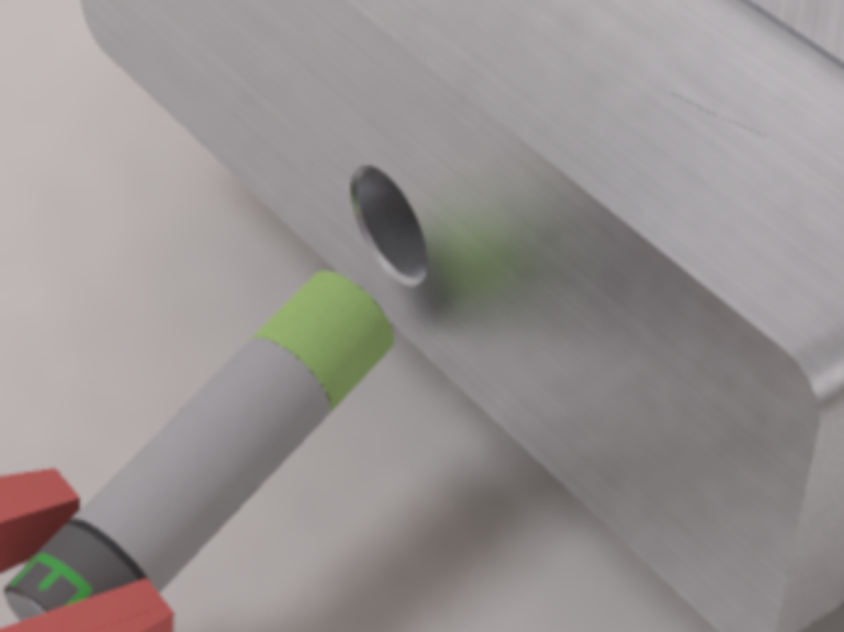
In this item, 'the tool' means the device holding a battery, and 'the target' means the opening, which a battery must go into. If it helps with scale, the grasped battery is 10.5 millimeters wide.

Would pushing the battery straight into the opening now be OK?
Not yet. Tilt the battery's tail end 17 degrees toward the top of the picture and 4 degrees to the far side, pivoting on its tip. Shift the battery 5.8 mm toward the top of the picture and 6.8 mm to the near side. Then slide it straight in.
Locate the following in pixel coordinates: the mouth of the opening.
(388, 225)
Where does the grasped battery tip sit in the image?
(354, 309)
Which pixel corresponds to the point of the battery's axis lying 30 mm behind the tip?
(149, 521)
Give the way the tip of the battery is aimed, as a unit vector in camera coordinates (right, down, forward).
[0.63, -0.67, 0.40]
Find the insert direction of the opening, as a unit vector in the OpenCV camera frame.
[0.82, -0.44, 0.38]
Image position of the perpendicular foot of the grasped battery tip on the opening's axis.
(353, 243)
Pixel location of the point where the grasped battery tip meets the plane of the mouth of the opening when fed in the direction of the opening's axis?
(388, 292)
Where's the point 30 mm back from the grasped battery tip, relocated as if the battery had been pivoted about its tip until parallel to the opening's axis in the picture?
(89, 445)
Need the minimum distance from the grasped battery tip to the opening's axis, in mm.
8.9 mm
